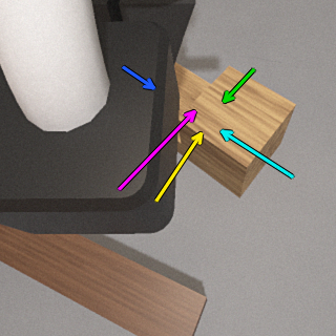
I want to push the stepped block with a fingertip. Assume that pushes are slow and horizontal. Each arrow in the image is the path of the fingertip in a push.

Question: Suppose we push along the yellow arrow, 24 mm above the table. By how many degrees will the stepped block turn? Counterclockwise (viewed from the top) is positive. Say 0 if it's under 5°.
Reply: 0
